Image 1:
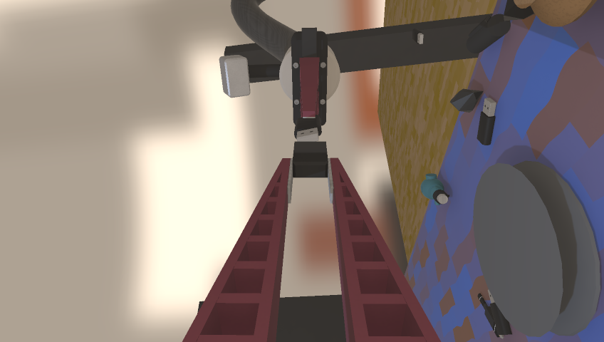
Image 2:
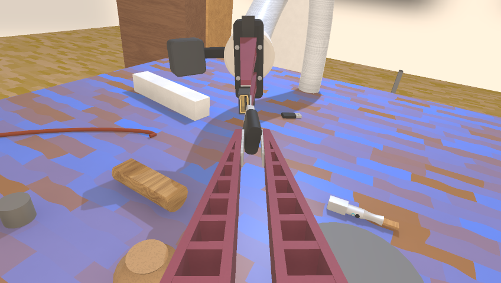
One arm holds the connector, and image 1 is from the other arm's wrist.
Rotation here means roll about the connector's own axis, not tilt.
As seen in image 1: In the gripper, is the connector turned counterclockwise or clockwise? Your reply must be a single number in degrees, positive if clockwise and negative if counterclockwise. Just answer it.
-11.9
